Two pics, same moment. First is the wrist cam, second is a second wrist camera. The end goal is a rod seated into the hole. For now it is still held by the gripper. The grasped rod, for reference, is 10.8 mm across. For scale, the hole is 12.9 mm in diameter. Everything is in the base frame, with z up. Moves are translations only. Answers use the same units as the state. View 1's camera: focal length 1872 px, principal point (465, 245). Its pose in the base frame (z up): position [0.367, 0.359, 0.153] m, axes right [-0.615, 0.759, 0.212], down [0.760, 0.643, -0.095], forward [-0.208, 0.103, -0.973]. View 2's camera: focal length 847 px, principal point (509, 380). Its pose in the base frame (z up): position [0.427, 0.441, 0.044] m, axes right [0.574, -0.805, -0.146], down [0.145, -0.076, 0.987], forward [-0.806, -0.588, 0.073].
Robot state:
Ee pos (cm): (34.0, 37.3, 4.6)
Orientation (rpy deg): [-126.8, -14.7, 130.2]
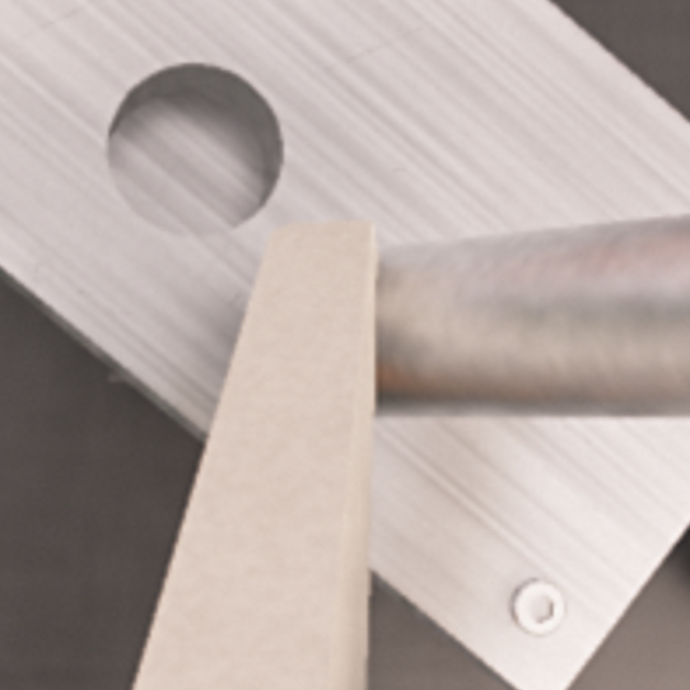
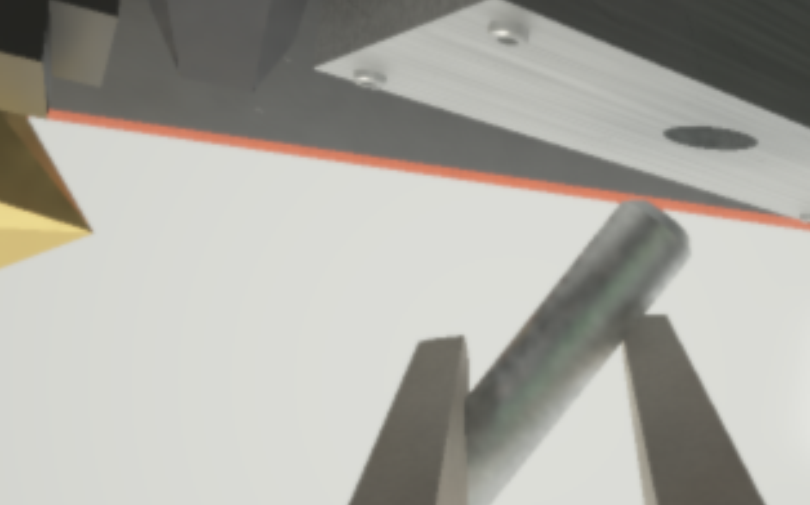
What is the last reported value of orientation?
[-126.8, -14.7, 130.2]
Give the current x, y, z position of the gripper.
(34.0, 37.3, 4.6)
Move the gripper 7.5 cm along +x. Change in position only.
(7.5, 0.0, 0.0)
